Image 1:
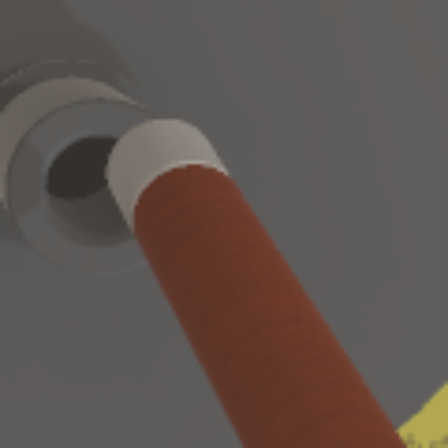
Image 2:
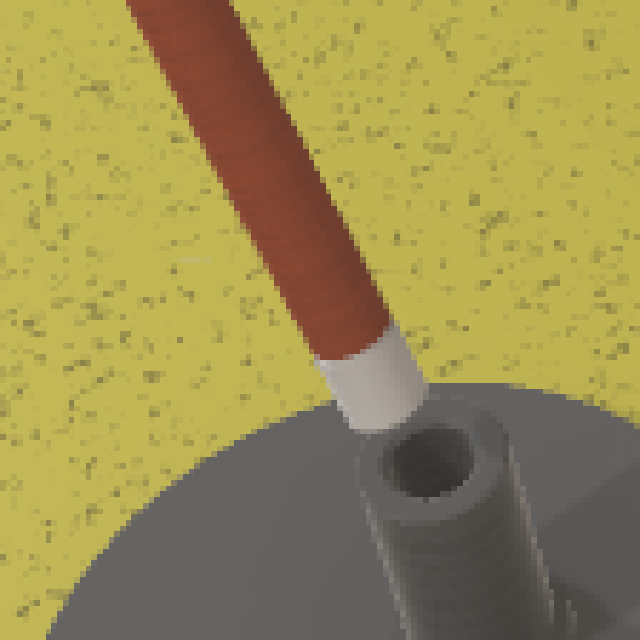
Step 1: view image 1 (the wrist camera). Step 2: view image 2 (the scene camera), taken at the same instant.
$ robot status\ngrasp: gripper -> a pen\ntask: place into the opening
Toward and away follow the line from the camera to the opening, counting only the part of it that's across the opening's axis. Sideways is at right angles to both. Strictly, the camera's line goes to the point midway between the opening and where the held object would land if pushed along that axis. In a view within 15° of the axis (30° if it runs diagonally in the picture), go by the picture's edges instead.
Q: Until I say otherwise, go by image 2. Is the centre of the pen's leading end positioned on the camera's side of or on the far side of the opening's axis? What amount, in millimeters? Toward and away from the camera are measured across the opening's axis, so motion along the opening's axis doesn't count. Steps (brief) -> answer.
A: Leading end at [390, 408], opening at [431, 457]
Gap along the axis ≈ 16.8 mm
Pushed straight in, it lands at [418, 495]
Its miss has a component of 31.6 px towards the camera
Scale that way ≈ 6.61 px/mm
Offset = 31.6 / 6.61 = 4.8 mm
Answer: camera's side, 4.8 mm
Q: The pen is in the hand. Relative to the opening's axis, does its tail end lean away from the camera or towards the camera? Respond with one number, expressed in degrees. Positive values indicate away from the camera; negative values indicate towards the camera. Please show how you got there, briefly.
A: If it were straight, the pen would be seen about 40° from end-on
It's seen about 57° from end-on
Its tail end leans 57 - 40 = 17° away from the camera, so its leading end points towards the camera
Answer: 17
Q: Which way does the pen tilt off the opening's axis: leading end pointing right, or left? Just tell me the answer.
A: right
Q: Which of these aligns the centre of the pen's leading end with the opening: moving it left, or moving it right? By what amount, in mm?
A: right, 2.9 mm
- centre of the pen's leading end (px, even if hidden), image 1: [158, 163]
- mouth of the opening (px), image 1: [100, 187]
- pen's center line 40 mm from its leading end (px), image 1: [277, 368]
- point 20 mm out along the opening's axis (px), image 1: [123, 213]
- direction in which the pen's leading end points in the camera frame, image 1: [-0.46, -0.39, 0.80]
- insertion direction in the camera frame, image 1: [-0.39, -0.10, 0.92]
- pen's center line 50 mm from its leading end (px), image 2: [212, 67]
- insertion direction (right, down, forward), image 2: [0.08, 0.75, 0.66]
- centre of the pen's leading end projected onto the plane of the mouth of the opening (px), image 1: [136, 146]
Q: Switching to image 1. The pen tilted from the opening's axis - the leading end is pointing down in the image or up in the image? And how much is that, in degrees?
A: up, 18°
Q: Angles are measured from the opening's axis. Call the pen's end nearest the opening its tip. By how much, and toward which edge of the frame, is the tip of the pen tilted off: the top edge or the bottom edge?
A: 18° toward the top edge
